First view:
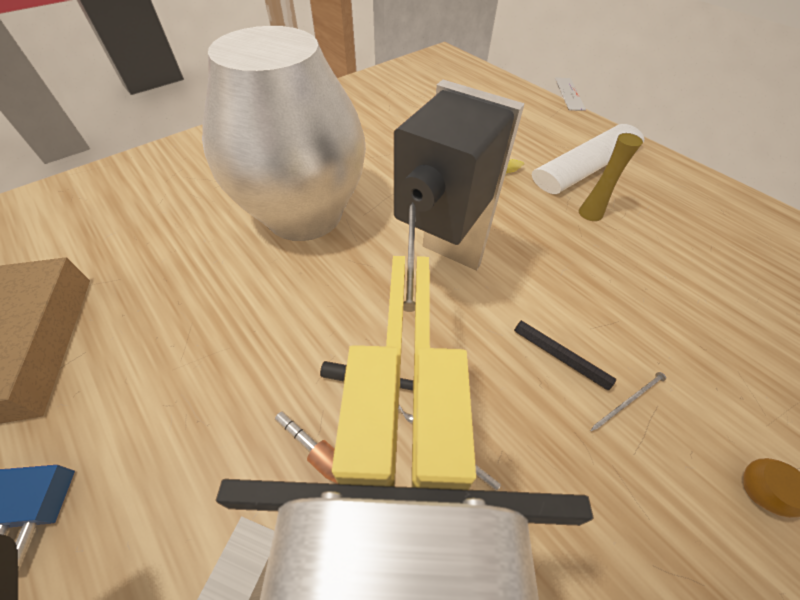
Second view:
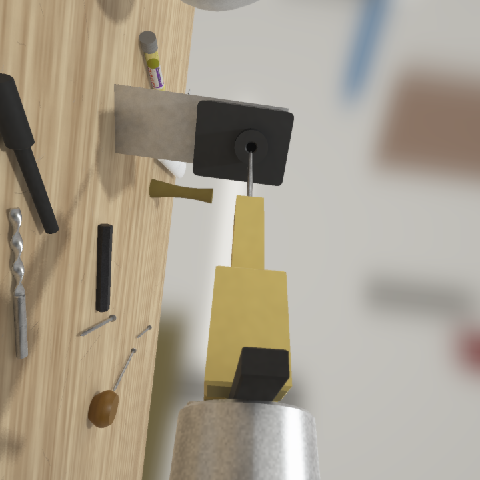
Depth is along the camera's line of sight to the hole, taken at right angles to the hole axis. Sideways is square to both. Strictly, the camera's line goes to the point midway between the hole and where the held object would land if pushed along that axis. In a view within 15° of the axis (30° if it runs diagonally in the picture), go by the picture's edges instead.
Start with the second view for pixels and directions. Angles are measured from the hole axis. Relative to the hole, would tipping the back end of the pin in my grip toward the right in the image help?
Yes
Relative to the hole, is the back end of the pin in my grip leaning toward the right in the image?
No
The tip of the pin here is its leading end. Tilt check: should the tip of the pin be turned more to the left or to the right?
left
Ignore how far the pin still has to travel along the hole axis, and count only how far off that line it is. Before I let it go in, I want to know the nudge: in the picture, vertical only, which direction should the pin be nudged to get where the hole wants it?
Up
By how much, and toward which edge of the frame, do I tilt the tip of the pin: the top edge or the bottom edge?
29° toward the bottom edge
